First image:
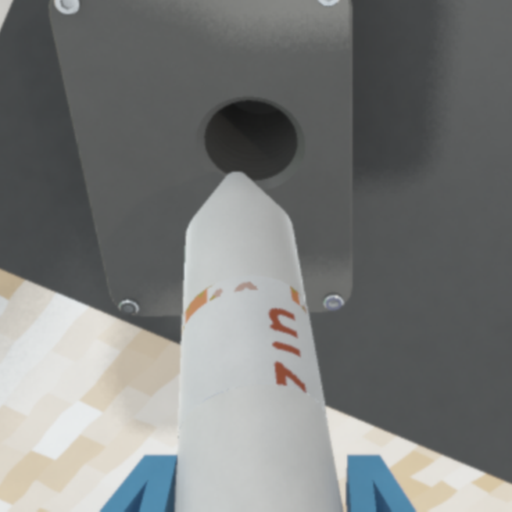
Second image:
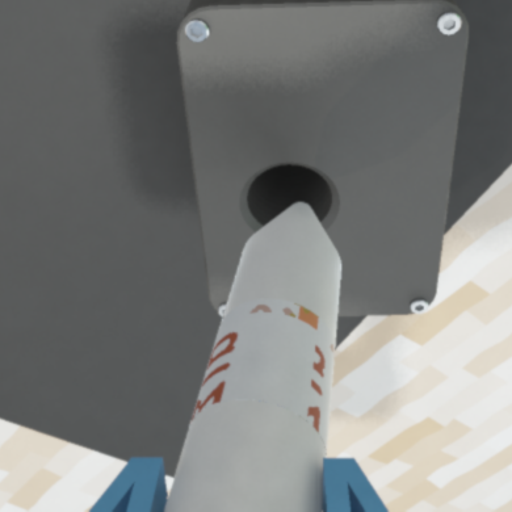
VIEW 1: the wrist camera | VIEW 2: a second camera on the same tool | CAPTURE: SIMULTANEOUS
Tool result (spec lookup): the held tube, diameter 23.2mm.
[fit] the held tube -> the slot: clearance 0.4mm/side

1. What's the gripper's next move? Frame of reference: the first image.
Tilt the held tube's tail end 8° left, pivoting on its tip. Move the held tube 2.1 mm right and 5.1 mm closer to the camera. Then guide it straight in.
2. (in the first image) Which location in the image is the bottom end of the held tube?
(236, 181)
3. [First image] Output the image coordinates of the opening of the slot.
(250, 145)
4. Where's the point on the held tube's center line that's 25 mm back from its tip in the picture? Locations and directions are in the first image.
(241, 251)
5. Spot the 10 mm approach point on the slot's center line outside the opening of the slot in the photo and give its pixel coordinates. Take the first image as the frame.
(247, 167)
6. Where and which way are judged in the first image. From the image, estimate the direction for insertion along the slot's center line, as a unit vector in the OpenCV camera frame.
[0.00, -0.44, 0.90]
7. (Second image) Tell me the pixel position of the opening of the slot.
(289, 204)
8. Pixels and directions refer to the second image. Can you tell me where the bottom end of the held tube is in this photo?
(301, 211)
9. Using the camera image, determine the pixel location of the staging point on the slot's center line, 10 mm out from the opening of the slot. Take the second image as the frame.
(289, 227)
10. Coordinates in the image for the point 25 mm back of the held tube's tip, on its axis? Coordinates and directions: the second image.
(288, 276)
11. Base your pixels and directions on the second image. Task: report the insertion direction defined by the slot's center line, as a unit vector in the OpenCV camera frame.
[0.00, -0.49, 0.87]
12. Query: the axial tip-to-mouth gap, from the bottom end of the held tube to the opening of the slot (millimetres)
9.2
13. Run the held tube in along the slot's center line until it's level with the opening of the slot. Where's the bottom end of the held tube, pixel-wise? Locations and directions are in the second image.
(300, 190)
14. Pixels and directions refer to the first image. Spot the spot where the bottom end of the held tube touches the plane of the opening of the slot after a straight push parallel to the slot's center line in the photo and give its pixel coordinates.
(239, 161)
